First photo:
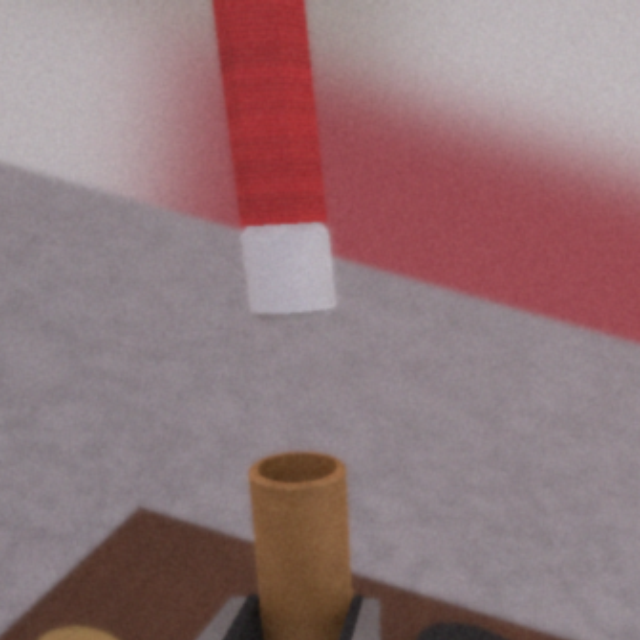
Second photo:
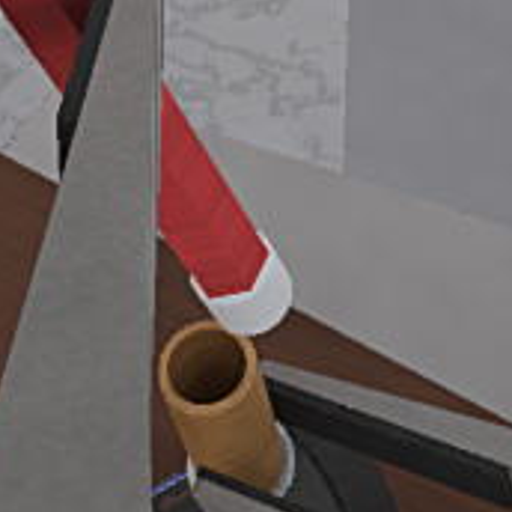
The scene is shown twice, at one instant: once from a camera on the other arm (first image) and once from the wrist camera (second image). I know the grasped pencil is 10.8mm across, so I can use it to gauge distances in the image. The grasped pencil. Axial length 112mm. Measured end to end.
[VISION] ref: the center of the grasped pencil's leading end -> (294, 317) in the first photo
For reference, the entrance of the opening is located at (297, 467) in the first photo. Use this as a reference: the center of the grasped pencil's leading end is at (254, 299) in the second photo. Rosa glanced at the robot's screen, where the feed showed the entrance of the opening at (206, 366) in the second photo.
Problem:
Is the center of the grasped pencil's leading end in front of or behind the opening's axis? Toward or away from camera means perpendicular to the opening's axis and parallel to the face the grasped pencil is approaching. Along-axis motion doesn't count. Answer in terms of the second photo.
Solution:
in front
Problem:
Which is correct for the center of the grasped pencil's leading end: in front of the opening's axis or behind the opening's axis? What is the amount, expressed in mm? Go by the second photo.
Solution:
in front, 4.8 mm
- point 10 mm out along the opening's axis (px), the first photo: (292, 401)
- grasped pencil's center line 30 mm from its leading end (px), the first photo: (264, 56)
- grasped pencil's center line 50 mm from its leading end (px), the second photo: (121, 101)
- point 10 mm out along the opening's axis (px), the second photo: (196, 336)
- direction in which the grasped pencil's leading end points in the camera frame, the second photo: [0.24, 0.62, 0.75]
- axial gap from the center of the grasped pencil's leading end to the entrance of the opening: 24.5 mm
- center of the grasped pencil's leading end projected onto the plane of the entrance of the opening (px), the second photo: (275, 375)
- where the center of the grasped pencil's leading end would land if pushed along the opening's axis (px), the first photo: (306, 494)
